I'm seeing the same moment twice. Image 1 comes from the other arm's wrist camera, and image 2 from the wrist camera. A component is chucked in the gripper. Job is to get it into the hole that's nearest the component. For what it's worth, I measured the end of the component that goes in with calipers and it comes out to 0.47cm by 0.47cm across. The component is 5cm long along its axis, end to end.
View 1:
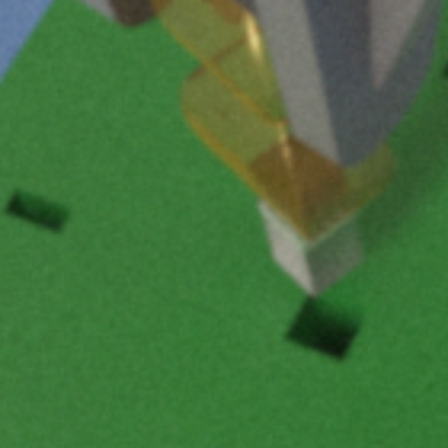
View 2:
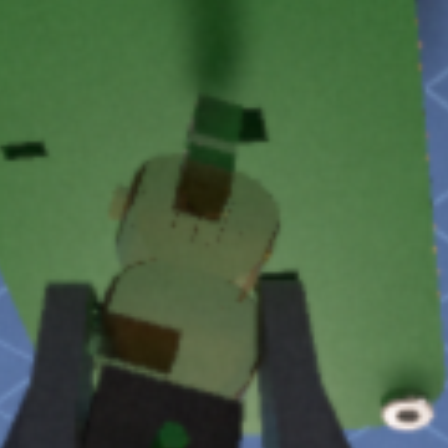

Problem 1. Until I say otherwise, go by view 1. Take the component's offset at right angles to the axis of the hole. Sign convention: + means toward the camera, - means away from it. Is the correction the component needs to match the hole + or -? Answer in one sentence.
The correction is +.
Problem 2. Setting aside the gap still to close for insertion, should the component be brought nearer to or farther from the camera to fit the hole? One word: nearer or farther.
nearer
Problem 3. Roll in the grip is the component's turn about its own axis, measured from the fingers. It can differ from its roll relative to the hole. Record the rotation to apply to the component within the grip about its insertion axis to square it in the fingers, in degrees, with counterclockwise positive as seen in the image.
+13.9°
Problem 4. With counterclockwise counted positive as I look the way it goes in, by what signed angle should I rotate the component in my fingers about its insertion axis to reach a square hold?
13.9°
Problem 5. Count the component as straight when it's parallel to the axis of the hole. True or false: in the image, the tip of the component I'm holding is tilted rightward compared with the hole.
True
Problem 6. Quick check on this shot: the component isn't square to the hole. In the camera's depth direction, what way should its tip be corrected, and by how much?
Away from the camera, 4.1°
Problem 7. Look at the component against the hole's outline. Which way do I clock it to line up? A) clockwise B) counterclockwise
B
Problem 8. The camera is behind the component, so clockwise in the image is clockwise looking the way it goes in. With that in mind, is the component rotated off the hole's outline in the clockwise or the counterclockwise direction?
It's rotated off in the clockwise direction.
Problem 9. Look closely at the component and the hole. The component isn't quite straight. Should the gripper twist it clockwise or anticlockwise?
anticlockwise
